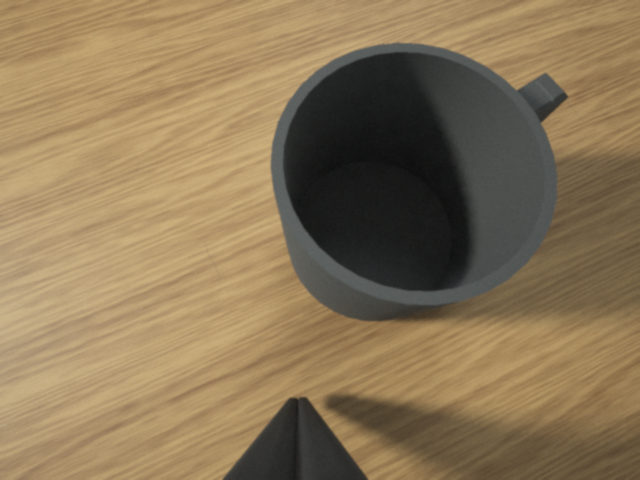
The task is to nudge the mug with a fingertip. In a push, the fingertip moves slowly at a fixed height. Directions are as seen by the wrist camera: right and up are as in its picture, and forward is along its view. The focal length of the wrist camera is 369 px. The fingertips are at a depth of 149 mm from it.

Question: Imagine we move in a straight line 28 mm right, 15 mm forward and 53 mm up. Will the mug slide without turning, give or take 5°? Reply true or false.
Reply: true

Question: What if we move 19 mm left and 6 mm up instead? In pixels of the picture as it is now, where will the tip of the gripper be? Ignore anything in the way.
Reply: (250, 388)
